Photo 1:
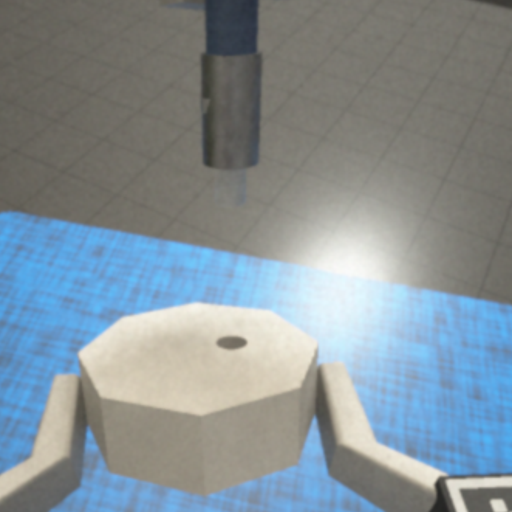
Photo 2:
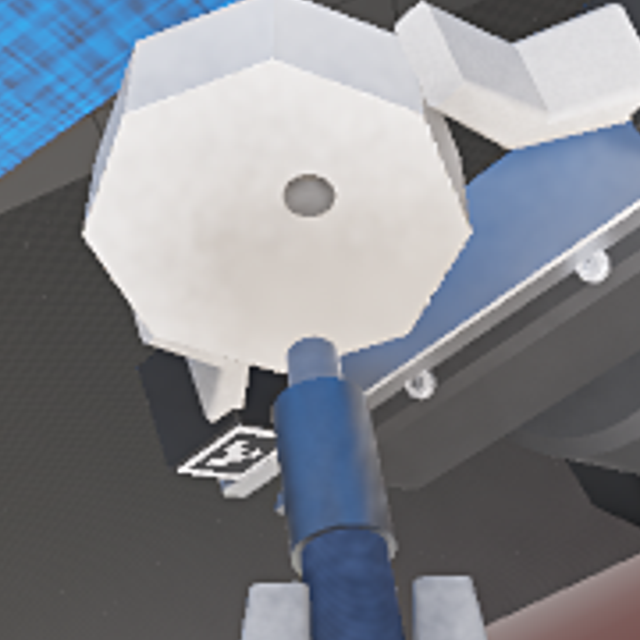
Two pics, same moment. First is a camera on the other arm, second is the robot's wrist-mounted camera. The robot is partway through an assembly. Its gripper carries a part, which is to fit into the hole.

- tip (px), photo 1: (230, 202)
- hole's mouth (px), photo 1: (231, 342)
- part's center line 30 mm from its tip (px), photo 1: (231, 15)
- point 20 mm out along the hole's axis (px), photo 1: (229, 245)
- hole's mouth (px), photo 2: (309, 196)
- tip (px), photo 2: (311, 353)
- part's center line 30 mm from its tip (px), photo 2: (351, 602)
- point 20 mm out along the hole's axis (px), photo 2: (310, 307)
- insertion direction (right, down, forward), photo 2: [-0.03, -0.73, 0.69]
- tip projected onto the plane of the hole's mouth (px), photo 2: (309, 193)
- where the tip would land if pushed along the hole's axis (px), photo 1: (233, 341)

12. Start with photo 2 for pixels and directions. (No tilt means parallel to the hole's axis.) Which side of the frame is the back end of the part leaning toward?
Right

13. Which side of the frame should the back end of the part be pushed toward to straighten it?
Left

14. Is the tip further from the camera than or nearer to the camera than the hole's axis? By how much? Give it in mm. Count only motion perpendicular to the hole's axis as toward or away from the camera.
nearer, 0.4 mm

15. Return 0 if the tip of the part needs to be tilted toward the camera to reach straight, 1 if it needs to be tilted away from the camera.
1

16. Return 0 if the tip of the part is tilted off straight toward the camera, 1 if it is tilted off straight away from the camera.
0

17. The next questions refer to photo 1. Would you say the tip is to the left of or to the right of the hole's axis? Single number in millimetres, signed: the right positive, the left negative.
0.3

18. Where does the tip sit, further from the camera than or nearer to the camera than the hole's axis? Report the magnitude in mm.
further, 0.3 mm
